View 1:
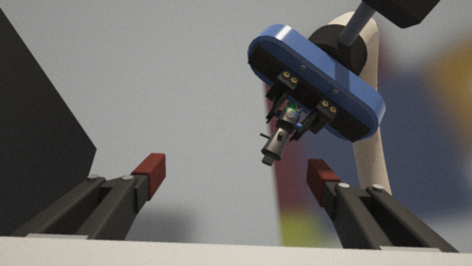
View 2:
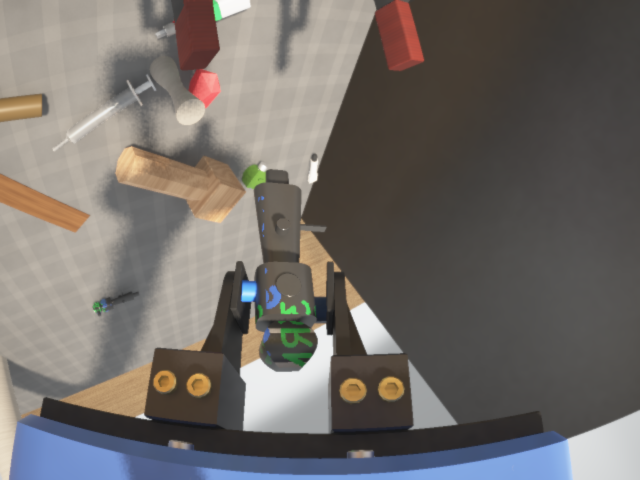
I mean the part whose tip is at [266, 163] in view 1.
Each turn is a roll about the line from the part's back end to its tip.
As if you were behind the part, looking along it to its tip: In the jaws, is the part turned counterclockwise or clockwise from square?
clockwise
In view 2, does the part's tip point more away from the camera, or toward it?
away
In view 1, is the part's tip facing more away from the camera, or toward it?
toward
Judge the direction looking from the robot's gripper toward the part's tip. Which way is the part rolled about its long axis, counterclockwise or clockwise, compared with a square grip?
clockwise
